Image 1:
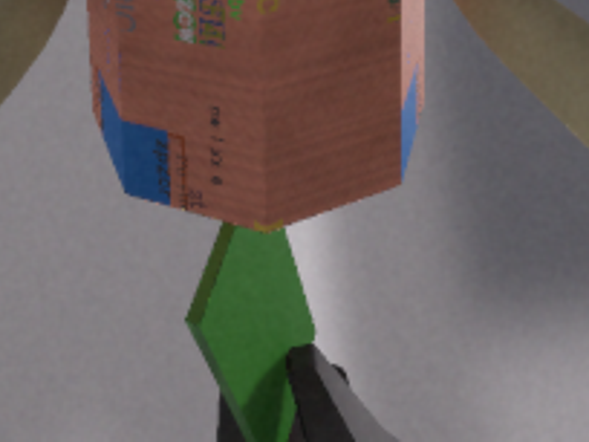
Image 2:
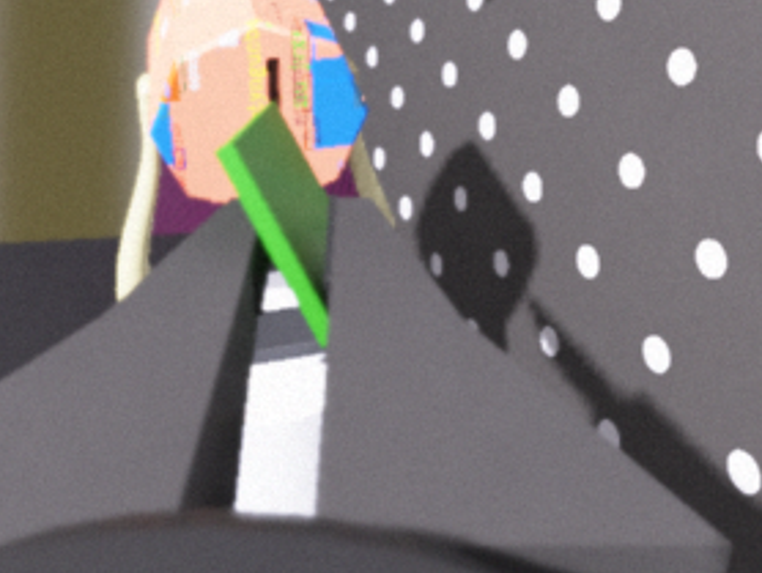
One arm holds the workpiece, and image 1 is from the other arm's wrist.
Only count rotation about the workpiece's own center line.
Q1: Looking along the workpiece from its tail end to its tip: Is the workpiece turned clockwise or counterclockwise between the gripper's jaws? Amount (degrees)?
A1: Counterclockwise, 28.6°

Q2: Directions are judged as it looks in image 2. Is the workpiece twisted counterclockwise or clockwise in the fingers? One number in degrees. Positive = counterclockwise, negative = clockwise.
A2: 28.6

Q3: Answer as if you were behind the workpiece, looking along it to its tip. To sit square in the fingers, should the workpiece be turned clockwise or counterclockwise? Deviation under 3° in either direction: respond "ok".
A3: Clockwise
